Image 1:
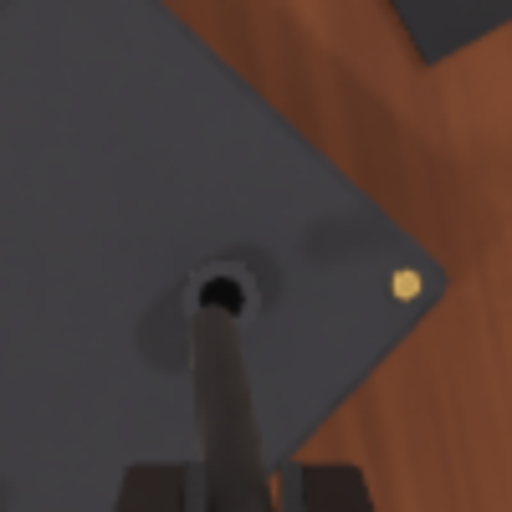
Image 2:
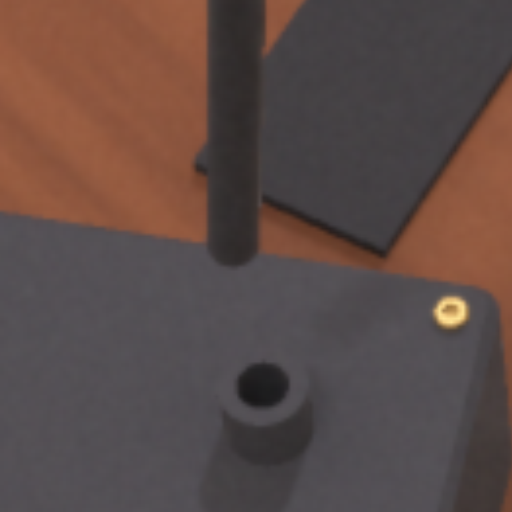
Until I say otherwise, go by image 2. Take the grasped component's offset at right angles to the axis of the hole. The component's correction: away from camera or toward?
Away from the camera.

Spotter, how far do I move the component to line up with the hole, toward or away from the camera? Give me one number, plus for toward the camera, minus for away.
-1 mm

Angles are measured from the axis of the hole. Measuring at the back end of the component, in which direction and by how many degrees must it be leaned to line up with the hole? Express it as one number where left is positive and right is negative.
+5°

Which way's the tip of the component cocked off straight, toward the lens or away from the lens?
Away
